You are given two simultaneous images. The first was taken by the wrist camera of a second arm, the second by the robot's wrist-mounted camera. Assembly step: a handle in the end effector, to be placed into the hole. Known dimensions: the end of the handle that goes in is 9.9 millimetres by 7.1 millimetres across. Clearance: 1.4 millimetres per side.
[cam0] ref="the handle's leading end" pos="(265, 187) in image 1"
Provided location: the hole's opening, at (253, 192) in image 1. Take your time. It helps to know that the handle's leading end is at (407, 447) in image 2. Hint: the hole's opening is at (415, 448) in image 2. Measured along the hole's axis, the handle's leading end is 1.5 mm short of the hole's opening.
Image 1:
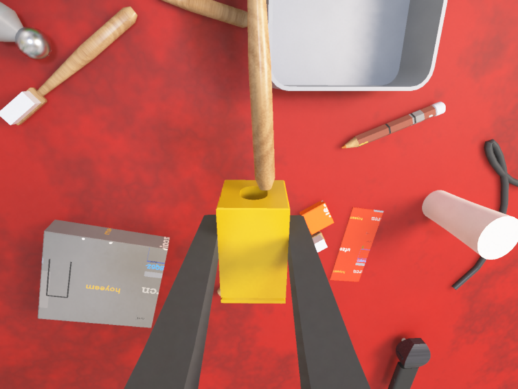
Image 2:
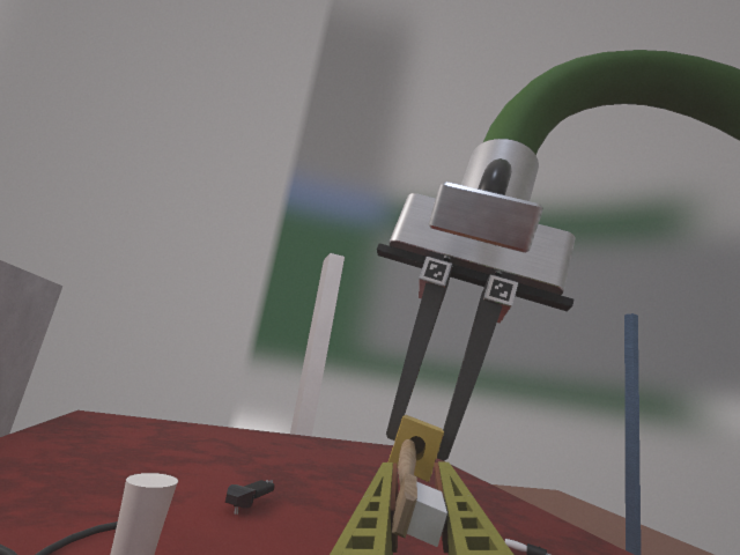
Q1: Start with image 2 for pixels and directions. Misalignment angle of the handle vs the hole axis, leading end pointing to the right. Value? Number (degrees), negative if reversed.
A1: -2.0
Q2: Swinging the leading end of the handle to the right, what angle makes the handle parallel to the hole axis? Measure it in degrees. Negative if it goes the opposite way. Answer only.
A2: 2.0
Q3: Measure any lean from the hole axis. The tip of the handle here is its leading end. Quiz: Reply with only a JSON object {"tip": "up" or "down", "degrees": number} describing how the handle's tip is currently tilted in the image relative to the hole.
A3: {"tip": "up", "degrees": 4.0}
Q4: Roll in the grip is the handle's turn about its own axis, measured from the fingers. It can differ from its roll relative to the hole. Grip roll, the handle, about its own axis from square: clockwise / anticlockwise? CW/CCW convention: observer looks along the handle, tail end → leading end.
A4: clockwise
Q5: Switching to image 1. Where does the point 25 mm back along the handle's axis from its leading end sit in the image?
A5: (262, 116)
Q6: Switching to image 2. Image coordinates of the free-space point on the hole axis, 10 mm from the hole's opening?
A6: (415, 450)
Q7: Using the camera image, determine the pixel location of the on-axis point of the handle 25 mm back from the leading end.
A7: (407, 457)
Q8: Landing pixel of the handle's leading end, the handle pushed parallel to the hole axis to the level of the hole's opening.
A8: (407, 447)
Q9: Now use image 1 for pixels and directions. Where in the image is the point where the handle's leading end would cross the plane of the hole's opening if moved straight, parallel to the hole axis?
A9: (265, 191)
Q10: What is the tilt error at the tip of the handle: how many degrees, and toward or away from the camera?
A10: 3.0° toward the camera
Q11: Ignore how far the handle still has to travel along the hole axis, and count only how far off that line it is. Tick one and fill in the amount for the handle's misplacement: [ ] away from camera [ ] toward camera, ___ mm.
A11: Away from camera, 1.2 mm
